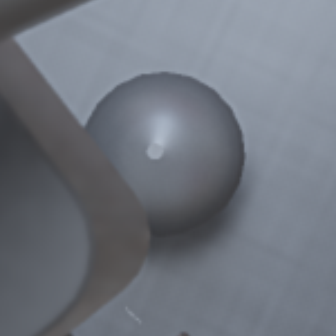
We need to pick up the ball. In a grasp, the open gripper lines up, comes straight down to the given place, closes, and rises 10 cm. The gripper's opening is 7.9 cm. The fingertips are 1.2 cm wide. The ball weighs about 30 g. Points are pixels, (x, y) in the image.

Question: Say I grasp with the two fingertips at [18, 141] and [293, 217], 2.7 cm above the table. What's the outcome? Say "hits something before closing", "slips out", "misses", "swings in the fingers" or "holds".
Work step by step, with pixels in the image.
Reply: Way in: clear.
The fingers overlap it by 1.9 cm from their tips.
Width at the pads: 4.4 cm
Once gripped, the pads press on it about 10° from head-on.
Weight: about 30 g
Center of mass: [162, 154], 0.7 cm horizontally from the middle of where it's gripped
The pads can hold that.
Answer: holds
